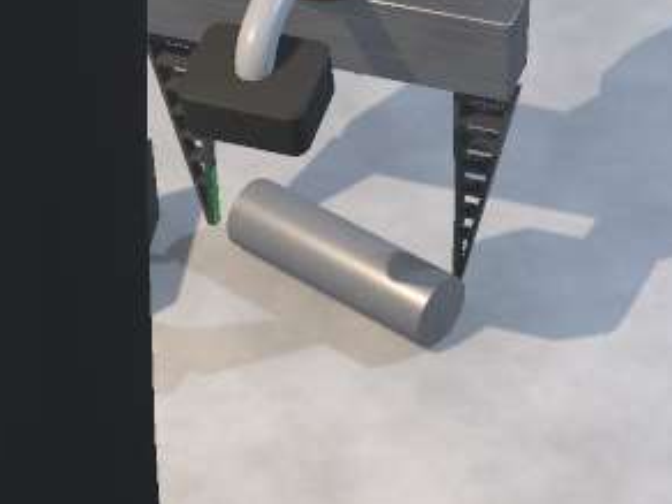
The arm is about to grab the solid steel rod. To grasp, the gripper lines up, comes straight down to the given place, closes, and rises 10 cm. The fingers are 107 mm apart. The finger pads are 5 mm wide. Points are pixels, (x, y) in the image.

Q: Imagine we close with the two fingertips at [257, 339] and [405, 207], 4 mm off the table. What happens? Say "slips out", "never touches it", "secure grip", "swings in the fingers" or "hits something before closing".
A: secure grip
